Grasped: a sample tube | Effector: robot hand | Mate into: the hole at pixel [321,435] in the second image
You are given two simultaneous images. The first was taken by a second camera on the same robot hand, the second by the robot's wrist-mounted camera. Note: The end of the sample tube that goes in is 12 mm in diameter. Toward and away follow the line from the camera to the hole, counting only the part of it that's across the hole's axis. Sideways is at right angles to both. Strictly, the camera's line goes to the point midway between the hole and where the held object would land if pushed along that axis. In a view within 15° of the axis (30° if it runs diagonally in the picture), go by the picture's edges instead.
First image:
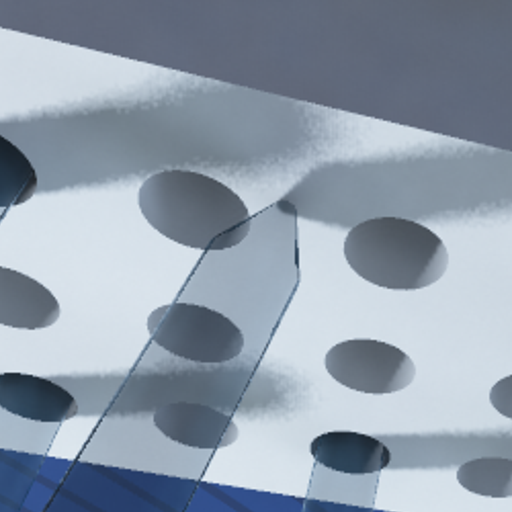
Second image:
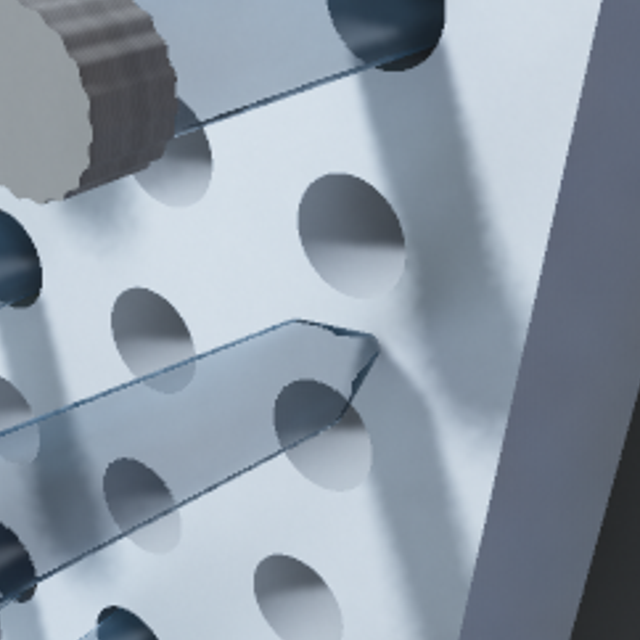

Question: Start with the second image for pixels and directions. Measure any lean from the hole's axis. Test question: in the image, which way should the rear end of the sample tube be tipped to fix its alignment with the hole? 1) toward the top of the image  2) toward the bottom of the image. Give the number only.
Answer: 2
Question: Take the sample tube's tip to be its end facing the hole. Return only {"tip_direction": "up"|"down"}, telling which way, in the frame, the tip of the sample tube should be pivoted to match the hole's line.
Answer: {"tip_direction": "up"}
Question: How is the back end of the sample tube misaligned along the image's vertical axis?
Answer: Tilted up
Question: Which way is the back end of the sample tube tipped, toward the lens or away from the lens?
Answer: Toward the lens
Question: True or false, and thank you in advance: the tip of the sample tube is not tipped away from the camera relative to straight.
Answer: False
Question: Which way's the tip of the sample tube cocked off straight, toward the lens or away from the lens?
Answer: Away
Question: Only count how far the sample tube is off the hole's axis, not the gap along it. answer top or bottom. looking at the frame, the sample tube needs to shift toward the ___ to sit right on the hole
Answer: bottom
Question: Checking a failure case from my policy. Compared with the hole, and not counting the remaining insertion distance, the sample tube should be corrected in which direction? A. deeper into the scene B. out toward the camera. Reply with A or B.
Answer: A
